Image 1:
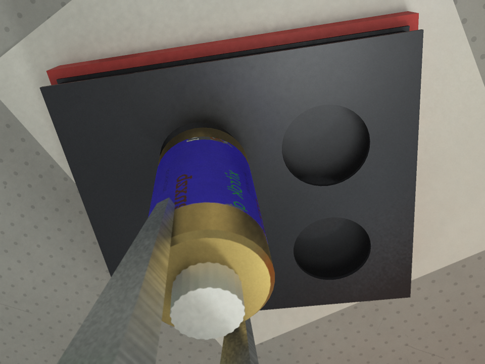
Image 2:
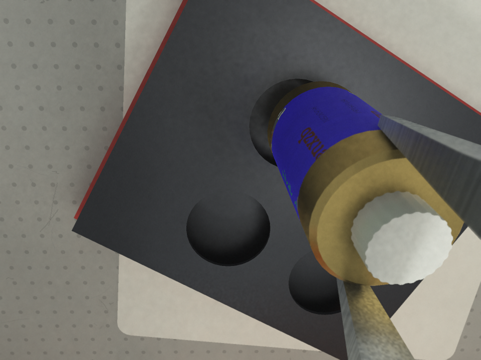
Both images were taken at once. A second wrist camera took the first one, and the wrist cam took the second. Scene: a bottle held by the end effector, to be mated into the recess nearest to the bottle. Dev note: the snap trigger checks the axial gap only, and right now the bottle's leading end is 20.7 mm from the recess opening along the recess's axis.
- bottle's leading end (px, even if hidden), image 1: (203, 167)
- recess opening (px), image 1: (201, 162)
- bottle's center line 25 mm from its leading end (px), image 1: (204, 190)
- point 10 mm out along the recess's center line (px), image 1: (199, 169)
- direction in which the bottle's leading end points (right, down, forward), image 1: [-0.10, -0.50, 0.86]
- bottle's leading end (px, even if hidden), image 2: (314, 128)
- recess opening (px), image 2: (295, 125)
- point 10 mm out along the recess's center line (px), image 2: (297, 129)
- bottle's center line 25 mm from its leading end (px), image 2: (328, 146)
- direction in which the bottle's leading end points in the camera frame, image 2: [-0.08, -0.44, 0.89]
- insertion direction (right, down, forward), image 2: [-0.02, -0.32, 0.95]
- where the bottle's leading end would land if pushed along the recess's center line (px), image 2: (307, 121)
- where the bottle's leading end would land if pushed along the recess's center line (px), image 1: (207, 153)
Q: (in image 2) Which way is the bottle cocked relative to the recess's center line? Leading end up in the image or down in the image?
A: up
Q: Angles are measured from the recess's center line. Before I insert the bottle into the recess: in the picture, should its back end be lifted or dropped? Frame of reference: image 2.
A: Lifted
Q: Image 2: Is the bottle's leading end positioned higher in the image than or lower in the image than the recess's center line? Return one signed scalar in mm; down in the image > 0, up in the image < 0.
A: -2
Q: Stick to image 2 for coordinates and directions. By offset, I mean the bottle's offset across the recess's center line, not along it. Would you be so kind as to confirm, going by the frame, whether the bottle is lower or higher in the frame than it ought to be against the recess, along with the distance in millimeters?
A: Higher, 2 mm
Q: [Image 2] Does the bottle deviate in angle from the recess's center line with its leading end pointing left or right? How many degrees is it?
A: 3 degrees left
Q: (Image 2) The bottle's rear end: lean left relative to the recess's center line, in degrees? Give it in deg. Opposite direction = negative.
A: -3
